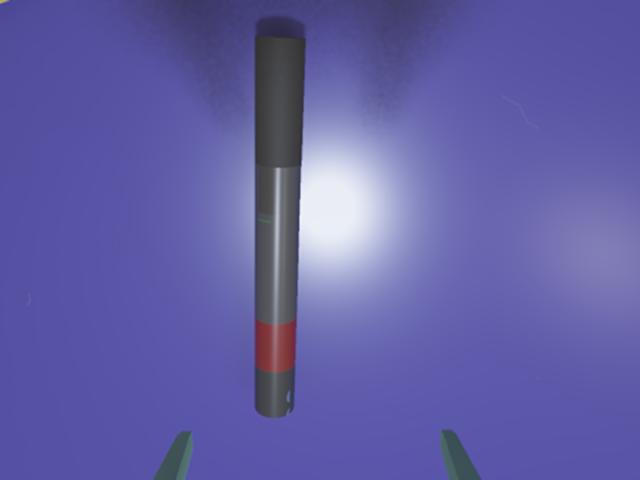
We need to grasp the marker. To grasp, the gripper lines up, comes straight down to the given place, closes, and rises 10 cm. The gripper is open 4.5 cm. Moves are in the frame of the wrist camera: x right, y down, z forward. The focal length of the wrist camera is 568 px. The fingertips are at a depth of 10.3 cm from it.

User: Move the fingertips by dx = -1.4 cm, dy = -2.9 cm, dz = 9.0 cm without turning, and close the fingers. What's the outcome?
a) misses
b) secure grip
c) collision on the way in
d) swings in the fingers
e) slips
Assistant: a
